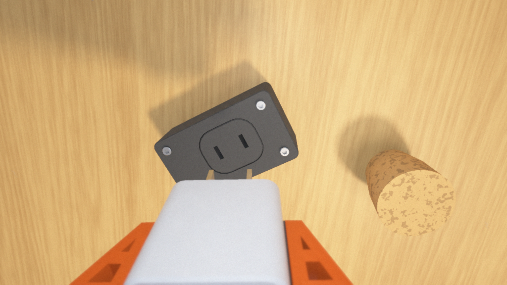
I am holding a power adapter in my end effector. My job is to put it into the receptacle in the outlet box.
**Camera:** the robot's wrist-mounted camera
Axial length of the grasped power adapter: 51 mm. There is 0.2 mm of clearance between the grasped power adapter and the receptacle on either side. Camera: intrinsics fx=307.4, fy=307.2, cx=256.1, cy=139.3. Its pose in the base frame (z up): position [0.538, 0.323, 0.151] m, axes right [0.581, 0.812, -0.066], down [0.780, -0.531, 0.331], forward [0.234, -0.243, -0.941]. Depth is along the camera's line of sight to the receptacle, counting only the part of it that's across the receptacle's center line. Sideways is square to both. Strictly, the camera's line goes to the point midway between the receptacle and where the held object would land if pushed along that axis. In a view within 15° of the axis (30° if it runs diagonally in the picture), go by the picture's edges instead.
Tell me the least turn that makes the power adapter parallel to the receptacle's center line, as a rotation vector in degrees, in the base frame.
[1, -4, 0]
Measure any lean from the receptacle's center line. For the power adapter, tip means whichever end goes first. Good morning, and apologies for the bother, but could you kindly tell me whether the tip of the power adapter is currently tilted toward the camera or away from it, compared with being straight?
Toward
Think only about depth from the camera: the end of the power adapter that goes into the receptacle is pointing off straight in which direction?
Toward the camera
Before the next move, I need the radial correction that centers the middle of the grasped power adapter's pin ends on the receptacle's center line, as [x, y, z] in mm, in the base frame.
[-1.1, -5.5, 0.0]
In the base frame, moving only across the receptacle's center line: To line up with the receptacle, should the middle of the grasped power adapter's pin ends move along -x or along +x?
-x
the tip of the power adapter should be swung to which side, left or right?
right
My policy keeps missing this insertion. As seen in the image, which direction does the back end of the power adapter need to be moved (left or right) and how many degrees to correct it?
Left, 4 degrees
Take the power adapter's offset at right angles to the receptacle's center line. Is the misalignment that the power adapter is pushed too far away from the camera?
No
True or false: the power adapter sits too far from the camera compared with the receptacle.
False
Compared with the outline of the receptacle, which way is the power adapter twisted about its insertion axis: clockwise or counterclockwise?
It's twisted clockwise.
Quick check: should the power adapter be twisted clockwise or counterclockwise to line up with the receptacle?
counterclockwise
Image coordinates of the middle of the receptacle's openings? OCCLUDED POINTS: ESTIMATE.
[231, 147]
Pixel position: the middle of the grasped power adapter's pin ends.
[231, 177]
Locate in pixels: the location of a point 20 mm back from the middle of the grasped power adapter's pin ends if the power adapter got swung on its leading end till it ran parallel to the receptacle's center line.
[220, 209]
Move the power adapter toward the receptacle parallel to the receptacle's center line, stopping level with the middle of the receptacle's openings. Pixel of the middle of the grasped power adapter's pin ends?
[242, 142]
